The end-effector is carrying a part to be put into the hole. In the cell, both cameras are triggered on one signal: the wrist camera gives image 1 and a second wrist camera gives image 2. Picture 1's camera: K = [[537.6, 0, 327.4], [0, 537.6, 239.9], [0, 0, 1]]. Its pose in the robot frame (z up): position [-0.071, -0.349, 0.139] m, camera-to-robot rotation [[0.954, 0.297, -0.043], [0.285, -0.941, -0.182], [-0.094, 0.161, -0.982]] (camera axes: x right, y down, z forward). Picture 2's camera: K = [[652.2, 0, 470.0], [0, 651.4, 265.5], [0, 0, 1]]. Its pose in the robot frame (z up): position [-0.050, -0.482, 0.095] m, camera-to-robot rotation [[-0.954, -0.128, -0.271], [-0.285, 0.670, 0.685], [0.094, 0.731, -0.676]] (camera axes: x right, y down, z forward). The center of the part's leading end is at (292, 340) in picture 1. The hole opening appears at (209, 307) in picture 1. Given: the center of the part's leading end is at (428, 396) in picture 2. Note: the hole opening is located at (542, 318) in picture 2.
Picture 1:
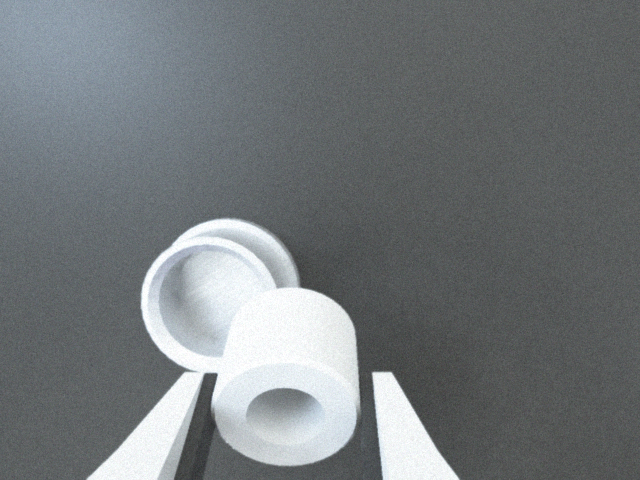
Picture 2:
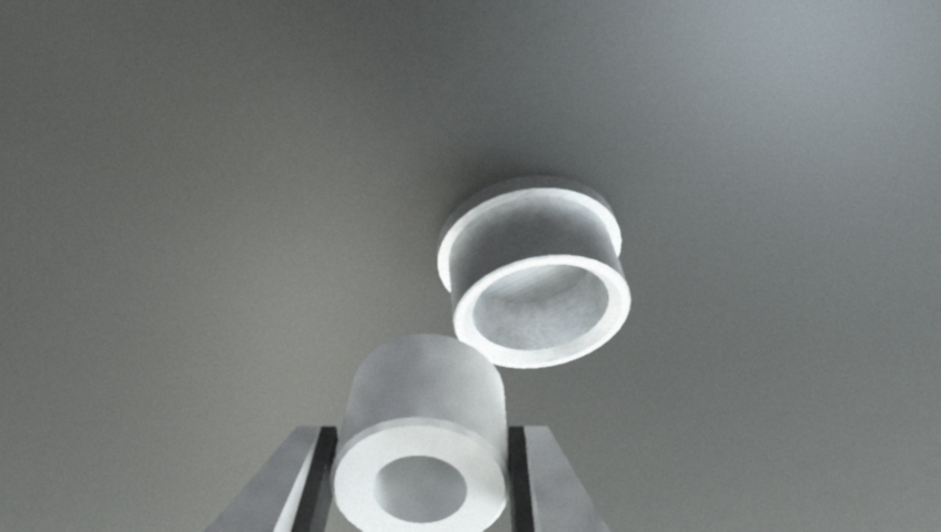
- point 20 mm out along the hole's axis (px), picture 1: (178, 335)
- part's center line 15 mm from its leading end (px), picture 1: (287, 394)
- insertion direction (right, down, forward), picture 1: [0.09, -0.16, 0.98]
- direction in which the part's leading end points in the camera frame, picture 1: [0.00, -0.47, 0.88]
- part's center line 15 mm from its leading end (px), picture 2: (422, 462)
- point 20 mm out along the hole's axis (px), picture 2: (562, 411)
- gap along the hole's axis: 16 mm
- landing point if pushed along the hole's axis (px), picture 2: (423, 321)
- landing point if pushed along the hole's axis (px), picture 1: (303, 316)

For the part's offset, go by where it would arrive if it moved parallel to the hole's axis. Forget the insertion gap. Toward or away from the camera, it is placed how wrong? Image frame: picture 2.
Too much toward the camera

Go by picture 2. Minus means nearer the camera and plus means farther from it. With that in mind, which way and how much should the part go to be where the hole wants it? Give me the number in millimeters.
+4 mm

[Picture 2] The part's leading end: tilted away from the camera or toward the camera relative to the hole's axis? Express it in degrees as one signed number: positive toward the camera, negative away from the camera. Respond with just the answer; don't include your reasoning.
-19

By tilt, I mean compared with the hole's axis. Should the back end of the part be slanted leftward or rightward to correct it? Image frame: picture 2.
It should be slanted rightward.

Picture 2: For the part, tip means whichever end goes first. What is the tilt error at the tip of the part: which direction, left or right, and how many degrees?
Right, 3°

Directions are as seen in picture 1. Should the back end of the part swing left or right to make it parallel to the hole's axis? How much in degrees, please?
5° left

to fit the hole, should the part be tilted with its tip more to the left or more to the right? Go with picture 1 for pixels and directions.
right
